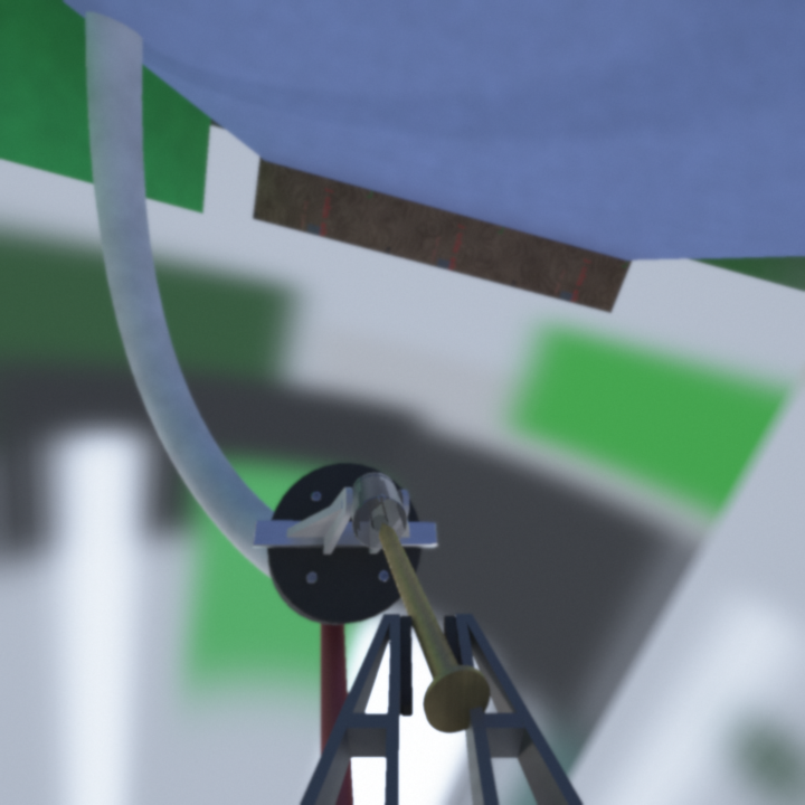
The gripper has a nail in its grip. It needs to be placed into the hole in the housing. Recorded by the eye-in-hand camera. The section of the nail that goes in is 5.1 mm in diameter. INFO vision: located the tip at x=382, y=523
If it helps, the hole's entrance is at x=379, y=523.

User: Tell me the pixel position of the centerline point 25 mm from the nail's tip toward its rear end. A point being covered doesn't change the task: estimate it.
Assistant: x=400, y=565
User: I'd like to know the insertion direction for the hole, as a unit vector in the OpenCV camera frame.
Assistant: [-0.14, -0.10, 0.99]
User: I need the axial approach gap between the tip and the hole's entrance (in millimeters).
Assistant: 3
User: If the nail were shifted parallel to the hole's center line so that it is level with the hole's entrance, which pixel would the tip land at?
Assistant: x=381, y=520
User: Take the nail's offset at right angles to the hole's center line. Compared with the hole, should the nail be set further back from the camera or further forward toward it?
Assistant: Further back
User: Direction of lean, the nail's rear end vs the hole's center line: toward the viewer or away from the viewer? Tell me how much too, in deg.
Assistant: 3.4° away
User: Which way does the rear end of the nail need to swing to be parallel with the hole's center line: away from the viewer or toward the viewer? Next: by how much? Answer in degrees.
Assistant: 3.4° toward
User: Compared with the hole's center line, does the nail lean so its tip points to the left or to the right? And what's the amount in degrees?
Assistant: 4.6° left
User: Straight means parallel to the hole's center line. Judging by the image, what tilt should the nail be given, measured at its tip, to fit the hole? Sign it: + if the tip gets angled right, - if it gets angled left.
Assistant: 4.6°
